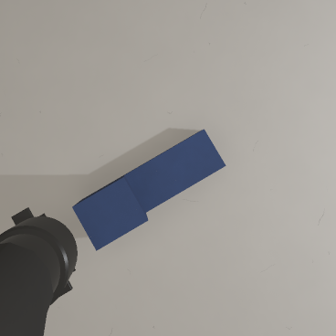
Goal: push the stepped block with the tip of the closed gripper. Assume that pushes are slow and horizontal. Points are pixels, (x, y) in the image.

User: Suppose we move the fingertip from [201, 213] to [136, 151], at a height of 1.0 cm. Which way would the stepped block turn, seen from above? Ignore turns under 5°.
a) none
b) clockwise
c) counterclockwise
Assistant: c
